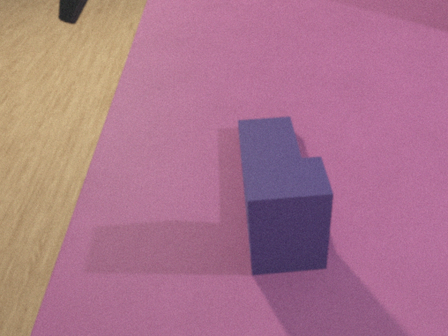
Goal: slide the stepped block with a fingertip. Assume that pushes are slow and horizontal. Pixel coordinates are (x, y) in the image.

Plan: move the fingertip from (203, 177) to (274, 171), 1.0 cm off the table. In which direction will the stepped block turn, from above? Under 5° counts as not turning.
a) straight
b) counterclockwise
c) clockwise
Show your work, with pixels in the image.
In the image, it goes mostly right.
The center of mass is at (279, 192). Projected to the push's height, it's at (279, 204).
The push's line passes above the center of mass.
Pushing right, above the center of mass, turns it clockwise.
Answer: c
